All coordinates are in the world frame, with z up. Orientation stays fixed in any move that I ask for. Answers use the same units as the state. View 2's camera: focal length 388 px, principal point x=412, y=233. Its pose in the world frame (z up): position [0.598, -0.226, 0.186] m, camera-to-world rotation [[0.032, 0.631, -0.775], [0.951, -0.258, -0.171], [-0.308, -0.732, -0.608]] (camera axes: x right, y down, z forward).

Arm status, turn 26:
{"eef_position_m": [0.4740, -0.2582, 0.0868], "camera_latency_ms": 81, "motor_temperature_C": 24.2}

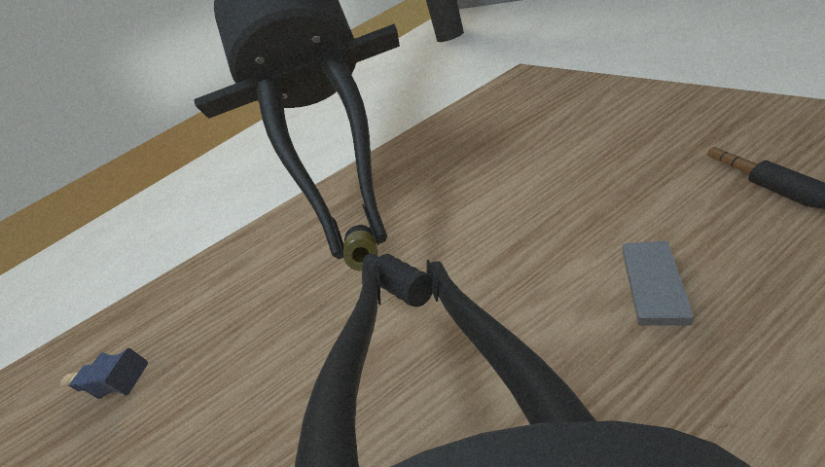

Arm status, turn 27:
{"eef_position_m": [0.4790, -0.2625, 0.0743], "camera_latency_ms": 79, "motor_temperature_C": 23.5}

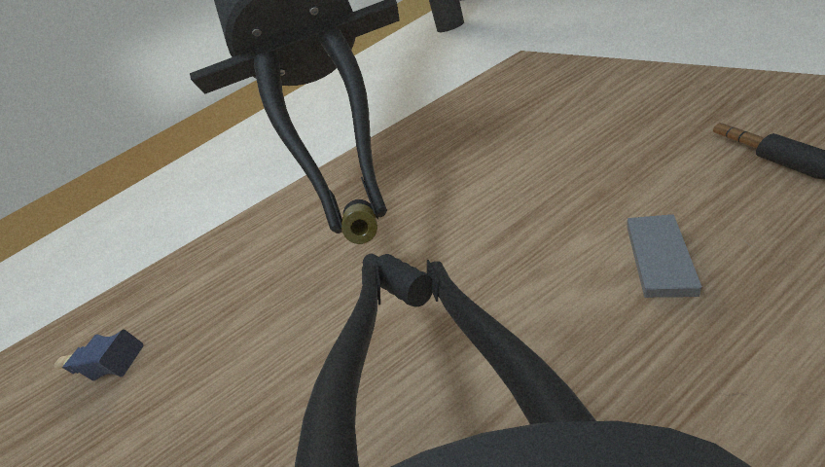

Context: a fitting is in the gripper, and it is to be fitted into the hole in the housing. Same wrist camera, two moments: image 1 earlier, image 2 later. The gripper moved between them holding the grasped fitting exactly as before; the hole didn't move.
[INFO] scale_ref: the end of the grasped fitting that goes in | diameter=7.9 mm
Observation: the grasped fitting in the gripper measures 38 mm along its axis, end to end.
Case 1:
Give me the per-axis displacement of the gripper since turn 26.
[0.0050, -0.0043, -0.0125]

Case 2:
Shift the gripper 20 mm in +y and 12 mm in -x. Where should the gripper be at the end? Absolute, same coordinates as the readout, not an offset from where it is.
[0.4670, -0.2425, 0.0743]
